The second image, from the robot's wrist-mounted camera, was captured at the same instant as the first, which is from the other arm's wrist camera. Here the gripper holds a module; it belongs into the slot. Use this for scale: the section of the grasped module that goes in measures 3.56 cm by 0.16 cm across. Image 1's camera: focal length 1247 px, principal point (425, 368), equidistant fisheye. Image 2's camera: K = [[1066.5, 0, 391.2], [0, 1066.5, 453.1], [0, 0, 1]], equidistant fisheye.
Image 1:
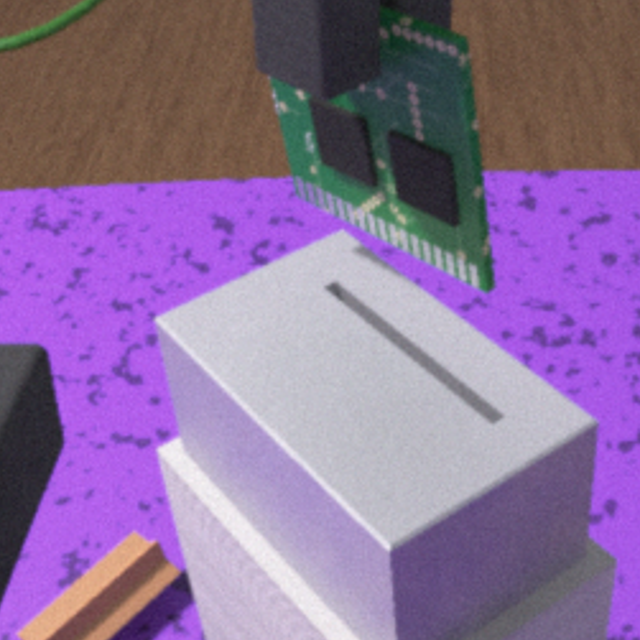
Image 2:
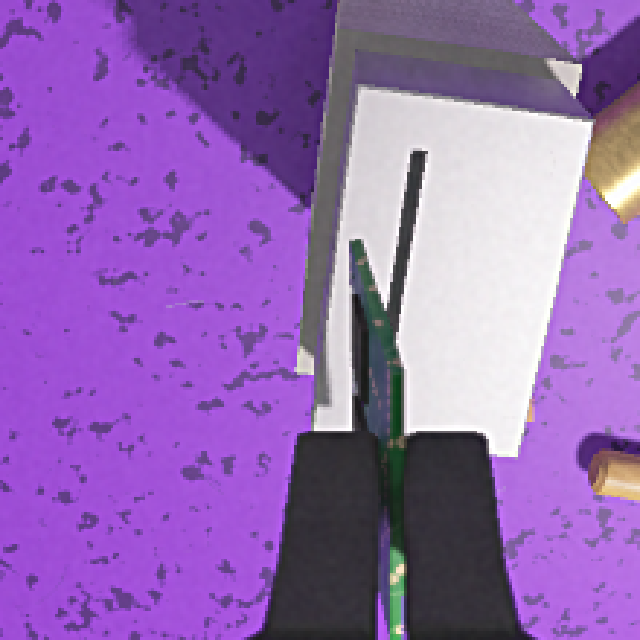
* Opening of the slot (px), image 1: (408, 347)
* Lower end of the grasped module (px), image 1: (390, 240)
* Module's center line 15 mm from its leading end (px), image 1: (373, 147)
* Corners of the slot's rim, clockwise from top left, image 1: (323, 286), (335, 280), (505, 416), (492, 424)
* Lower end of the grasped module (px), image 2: (356, 361)
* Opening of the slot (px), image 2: (399, 273)
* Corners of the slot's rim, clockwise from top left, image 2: (411, 149), (427, 151), (388, 386), (374, 385)
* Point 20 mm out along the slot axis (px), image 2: (406, 334)
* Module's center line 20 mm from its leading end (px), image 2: (376, 439)
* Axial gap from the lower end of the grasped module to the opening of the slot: 9.8 mm
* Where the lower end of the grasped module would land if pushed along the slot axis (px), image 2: (356, 330)
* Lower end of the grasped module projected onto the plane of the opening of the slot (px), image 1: (393, 298)

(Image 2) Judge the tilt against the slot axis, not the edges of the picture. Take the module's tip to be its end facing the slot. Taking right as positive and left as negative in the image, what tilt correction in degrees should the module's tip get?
6°

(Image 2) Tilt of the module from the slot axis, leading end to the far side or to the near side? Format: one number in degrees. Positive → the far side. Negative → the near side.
-1

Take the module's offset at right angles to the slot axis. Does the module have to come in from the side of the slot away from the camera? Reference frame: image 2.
Yes

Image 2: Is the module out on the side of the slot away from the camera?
Yes

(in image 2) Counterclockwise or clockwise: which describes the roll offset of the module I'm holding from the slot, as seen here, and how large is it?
Counterclockwise, 8°.

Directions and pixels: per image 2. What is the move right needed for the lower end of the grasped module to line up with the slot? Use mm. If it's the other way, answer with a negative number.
6.6

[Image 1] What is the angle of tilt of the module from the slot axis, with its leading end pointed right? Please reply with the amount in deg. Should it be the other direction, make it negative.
5

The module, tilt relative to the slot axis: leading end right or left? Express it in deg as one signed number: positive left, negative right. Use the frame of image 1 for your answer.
-5
